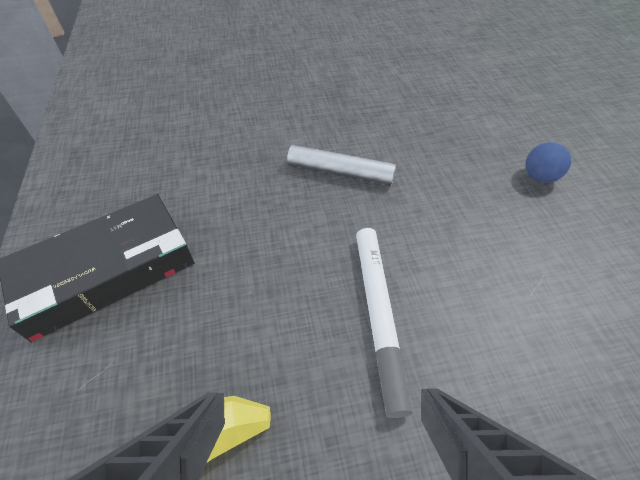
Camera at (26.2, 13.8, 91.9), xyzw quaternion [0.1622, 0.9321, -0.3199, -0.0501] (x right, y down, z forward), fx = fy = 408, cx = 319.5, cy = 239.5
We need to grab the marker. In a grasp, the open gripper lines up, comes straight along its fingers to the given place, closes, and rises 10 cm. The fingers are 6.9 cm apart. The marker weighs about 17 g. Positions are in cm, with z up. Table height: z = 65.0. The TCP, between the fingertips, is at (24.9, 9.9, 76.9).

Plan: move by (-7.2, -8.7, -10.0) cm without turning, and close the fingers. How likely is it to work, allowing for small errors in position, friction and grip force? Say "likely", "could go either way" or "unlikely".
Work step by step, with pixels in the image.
Open fingertips: (328, 291) and (426, 290)
Their height above the table: 1.9 cm
Way in: clear.
The fingers overlap it by 0.1 cm from their tips.
They meet a corner or a slope.
That's too steep for friction to hold.
Answer: unlikely
